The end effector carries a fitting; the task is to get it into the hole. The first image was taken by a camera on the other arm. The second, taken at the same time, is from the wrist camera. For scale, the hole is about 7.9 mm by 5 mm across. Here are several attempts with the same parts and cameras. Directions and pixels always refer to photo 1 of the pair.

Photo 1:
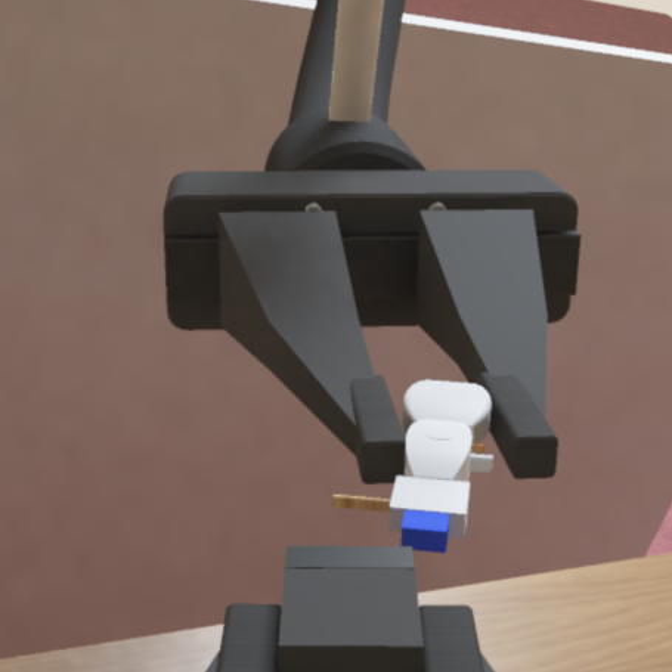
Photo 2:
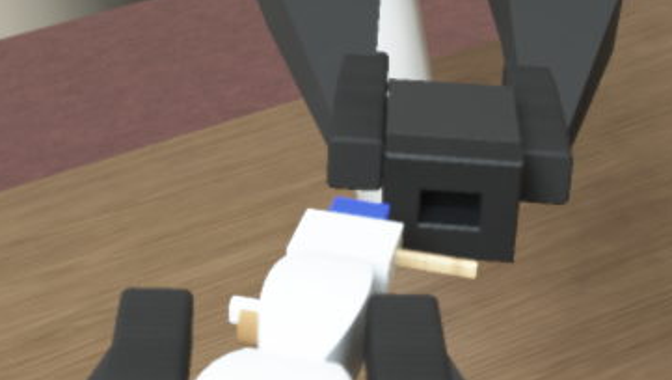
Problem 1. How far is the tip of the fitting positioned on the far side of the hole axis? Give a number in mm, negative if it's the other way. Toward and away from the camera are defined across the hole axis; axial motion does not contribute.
-2.2

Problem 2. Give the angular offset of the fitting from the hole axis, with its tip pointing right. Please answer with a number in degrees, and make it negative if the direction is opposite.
-10

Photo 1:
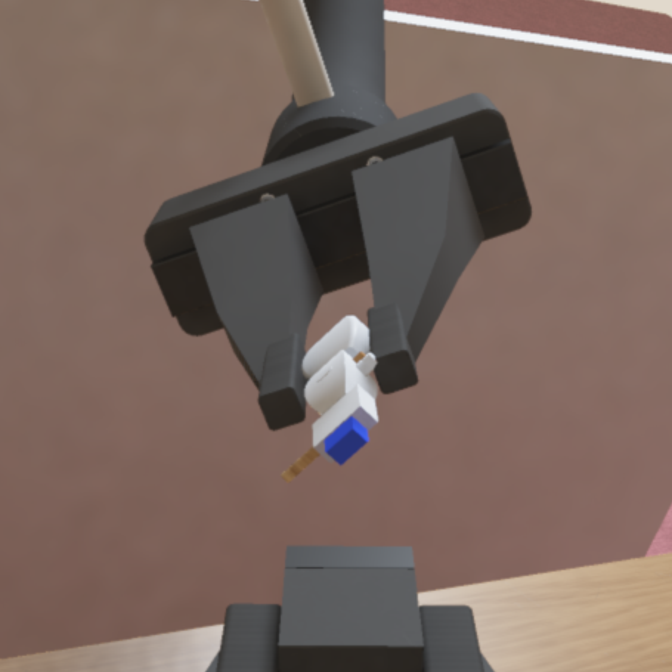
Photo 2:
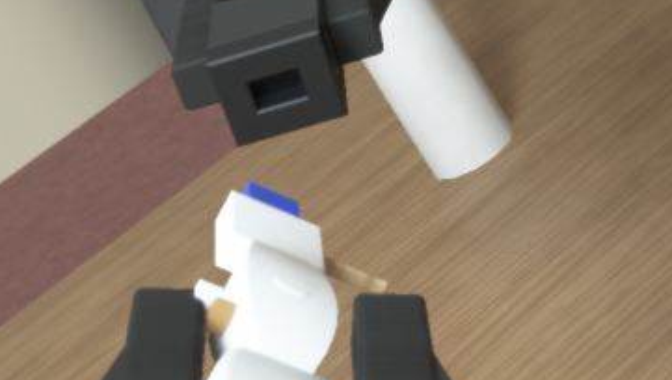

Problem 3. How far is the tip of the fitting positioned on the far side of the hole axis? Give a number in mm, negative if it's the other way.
-3.7

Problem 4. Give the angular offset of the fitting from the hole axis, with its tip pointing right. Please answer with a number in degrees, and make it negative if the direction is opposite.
2

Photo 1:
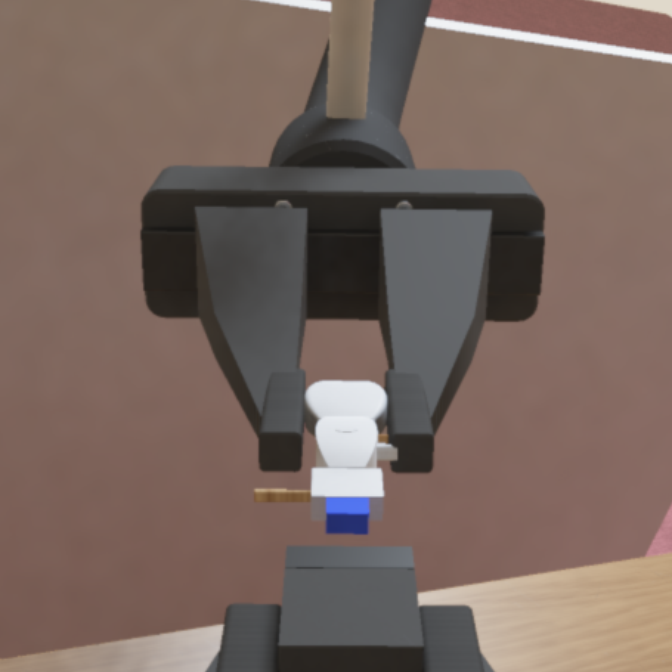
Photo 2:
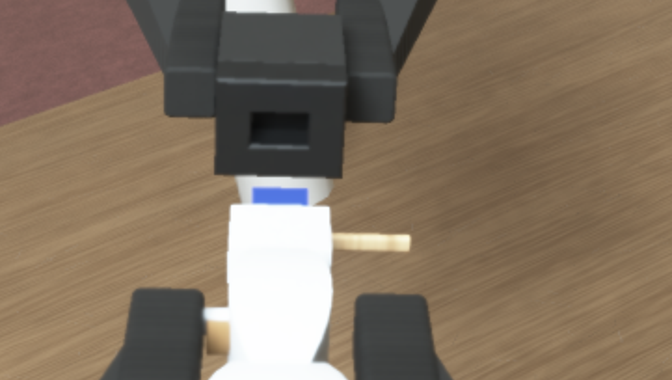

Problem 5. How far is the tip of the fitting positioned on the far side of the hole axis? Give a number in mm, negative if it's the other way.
0.0

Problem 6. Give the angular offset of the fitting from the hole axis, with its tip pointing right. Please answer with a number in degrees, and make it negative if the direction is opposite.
0

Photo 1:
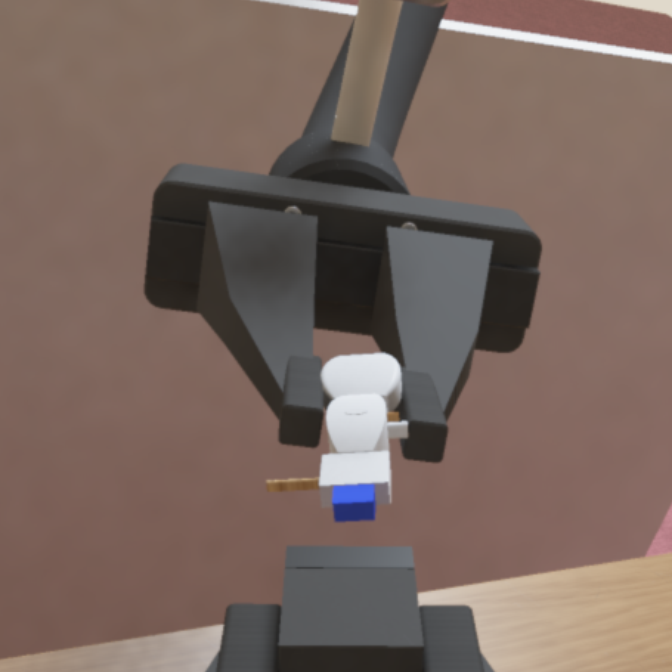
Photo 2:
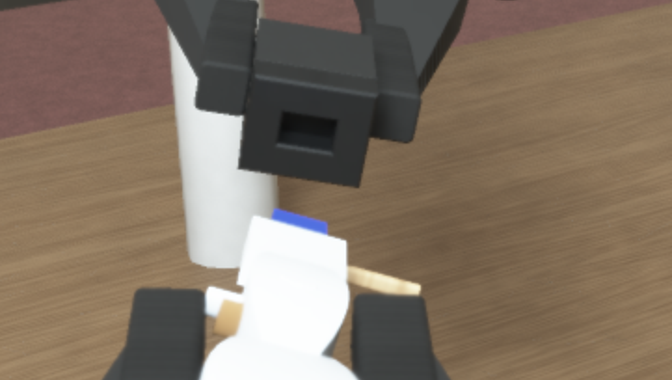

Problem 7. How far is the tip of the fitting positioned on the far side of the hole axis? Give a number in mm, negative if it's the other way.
1.7

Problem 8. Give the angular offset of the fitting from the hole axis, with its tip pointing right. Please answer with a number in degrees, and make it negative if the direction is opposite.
-3

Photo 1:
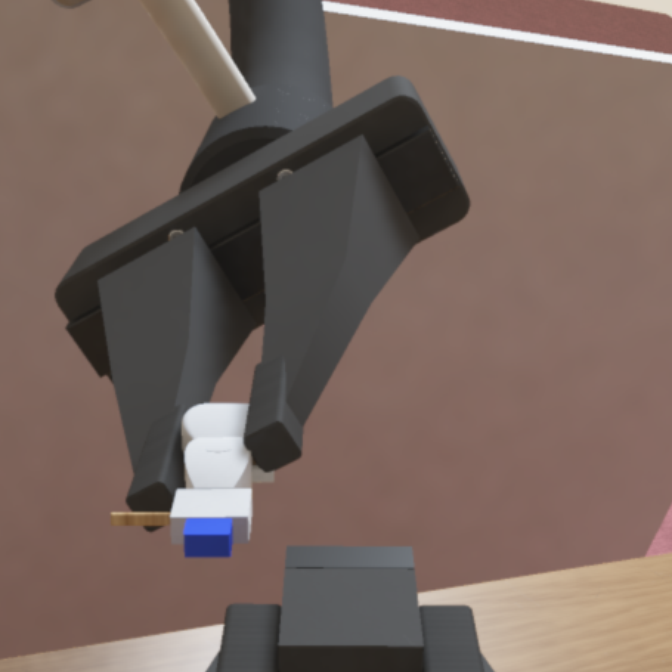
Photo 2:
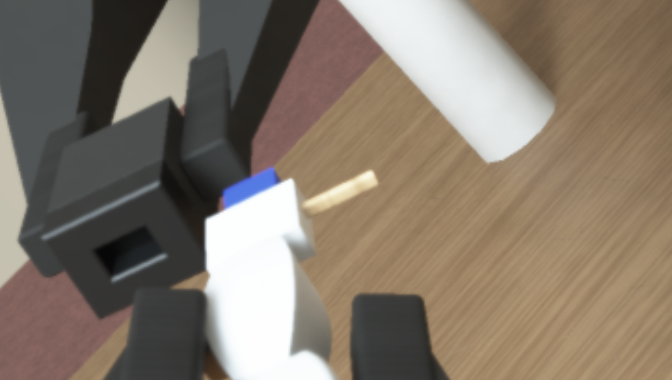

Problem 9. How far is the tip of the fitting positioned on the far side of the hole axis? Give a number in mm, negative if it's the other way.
-1.8

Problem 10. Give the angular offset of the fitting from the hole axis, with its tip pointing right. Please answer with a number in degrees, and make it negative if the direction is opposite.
1
